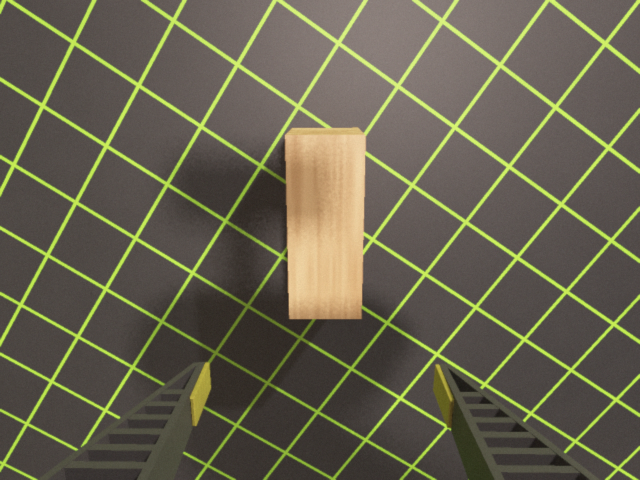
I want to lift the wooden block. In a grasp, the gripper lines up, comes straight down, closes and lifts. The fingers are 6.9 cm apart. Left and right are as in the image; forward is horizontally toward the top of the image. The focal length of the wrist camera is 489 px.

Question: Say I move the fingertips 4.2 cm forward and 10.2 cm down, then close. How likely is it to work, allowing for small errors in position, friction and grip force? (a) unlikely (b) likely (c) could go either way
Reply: b

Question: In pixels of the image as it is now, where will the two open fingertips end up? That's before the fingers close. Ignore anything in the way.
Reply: (250, 183) and (393, 184)

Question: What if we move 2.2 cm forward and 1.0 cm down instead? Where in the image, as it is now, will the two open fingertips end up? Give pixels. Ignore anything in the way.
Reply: (212, 298) and (431, 299)
